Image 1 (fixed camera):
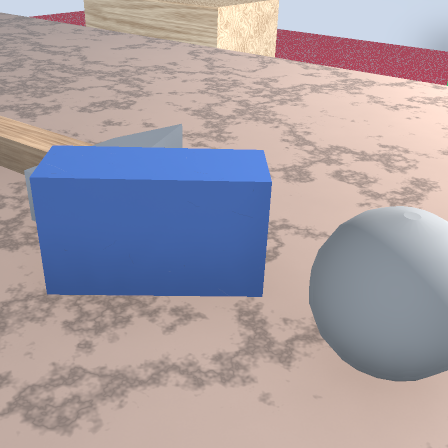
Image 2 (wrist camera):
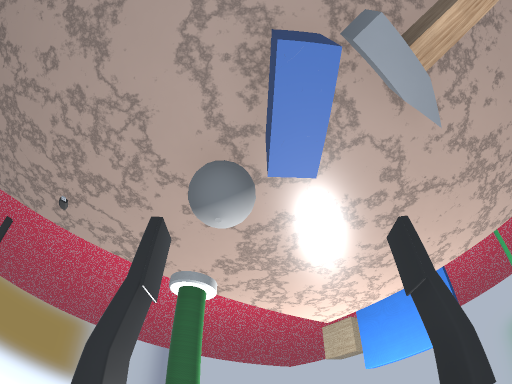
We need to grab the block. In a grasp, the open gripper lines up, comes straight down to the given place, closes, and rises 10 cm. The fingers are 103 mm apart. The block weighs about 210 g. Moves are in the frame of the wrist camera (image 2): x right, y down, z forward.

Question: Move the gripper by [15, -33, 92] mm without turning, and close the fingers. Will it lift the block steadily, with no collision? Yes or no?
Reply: Yes

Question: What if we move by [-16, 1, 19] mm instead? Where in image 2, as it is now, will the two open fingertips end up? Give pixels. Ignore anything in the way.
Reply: [151, 224] and [347, 225]

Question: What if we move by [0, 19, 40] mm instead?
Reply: [190, 250] and [357, 248]
